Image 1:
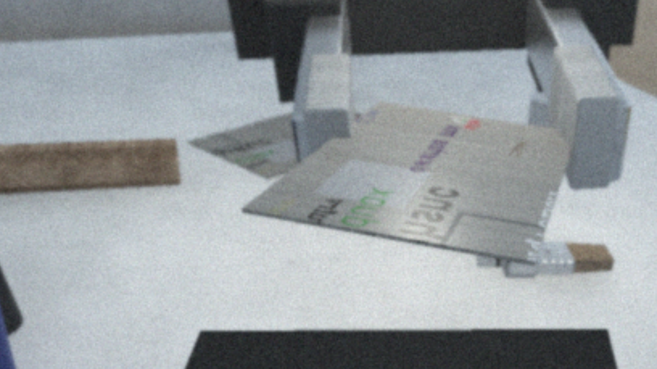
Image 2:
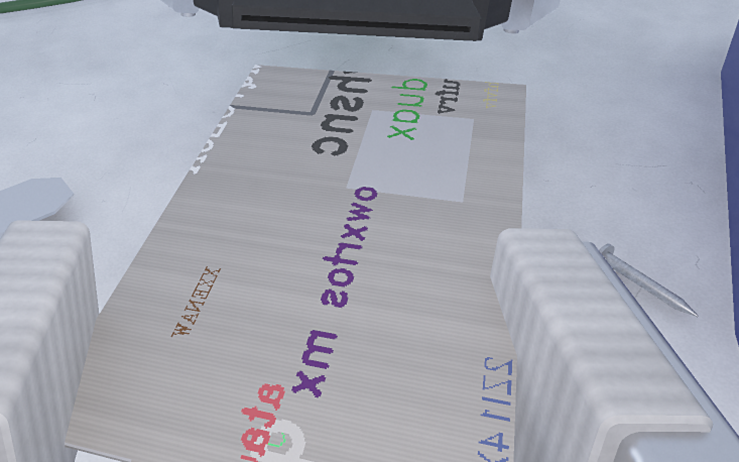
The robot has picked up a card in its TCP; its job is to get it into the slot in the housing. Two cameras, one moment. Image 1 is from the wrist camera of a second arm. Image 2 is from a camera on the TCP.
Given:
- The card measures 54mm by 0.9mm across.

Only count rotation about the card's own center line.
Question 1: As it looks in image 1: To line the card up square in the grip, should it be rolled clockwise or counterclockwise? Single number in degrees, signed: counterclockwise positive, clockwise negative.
7.1

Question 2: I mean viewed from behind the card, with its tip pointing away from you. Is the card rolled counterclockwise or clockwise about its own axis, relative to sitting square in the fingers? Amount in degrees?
counterclockwise, 7.1 degrees
